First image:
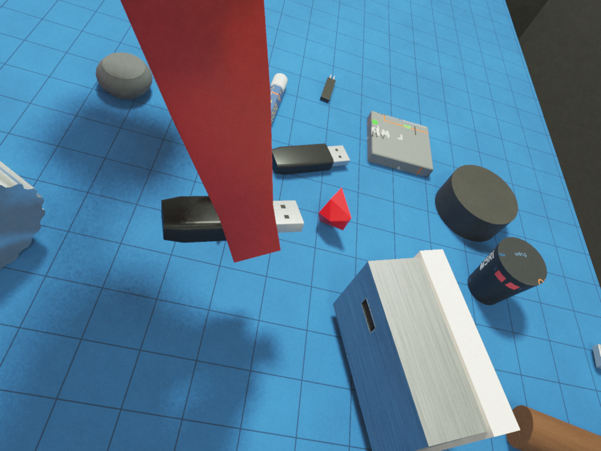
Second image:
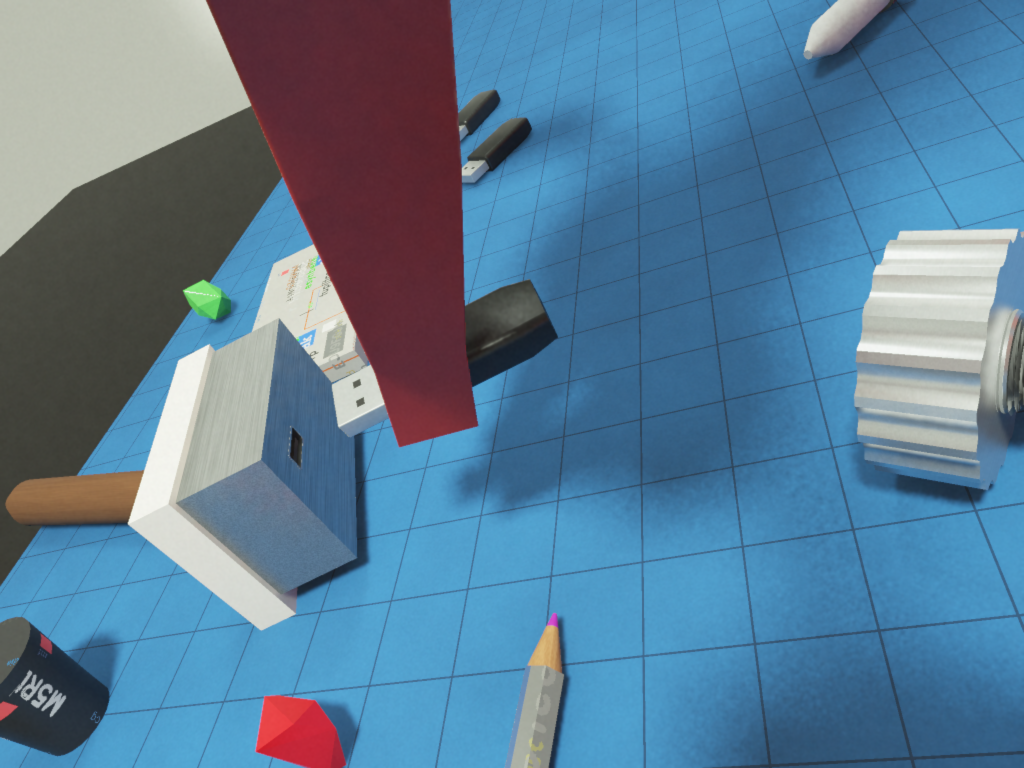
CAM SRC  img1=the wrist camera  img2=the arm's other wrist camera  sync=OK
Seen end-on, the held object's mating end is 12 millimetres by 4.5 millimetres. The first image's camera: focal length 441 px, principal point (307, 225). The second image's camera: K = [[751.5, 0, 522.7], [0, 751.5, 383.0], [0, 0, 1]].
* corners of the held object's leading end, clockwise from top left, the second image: (331, 384), (342, 396), (349, 438), (337, 427)
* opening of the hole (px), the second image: (296, 447)
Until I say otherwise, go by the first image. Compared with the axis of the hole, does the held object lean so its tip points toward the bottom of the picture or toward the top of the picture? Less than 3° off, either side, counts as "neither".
neither
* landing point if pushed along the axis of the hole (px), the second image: (221, 471)
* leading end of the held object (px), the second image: (340, 411)
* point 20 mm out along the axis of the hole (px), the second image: (362, 413)
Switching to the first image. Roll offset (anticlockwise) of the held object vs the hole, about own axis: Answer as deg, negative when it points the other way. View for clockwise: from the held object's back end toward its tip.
12
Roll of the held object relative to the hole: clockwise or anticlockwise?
anticlockwise
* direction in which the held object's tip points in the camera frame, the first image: [0.93, -0.03, 0.36]
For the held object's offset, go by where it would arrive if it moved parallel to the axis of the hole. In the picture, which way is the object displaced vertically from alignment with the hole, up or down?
Up
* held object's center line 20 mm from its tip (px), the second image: (425, 367)
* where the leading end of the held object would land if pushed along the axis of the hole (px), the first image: (368, 213)
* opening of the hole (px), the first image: (368, 315)
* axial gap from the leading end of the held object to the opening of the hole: 28.6 mm
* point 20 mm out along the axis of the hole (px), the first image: (320, 321)
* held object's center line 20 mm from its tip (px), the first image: (244, 217)
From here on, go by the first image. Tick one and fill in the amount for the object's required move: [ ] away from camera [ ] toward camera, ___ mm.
Away from camera, 7.7 mm
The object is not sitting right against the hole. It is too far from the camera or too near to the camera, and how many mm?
Too near to the camera, by 7.7 mm.
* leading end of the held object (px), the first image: (298, 215)
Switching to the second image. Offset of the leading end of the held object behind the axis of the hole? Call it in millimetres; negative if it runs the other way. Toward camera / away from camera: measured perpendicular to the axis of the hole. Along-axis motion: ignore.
-39.7
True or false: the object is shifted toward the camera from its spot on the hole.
True
